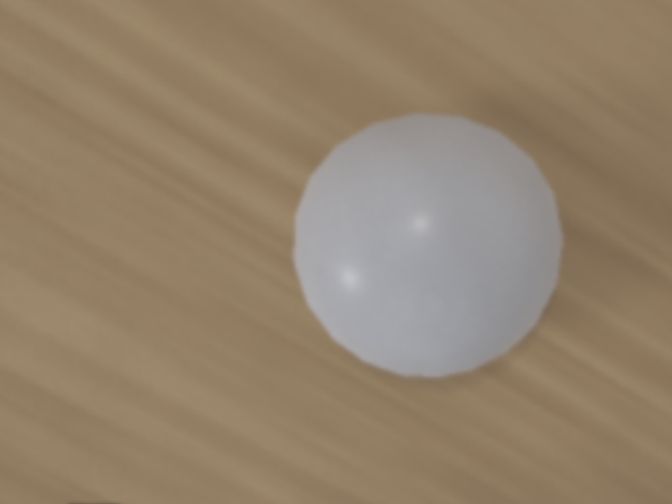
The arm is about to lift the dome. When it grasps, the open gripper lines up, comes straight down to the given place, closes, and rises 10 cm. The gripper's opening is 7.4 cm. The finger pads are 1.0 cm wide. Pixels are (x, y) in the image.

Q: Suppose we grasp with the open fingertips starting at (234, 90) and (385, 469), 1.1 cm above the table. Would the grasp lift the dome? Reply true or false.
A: false
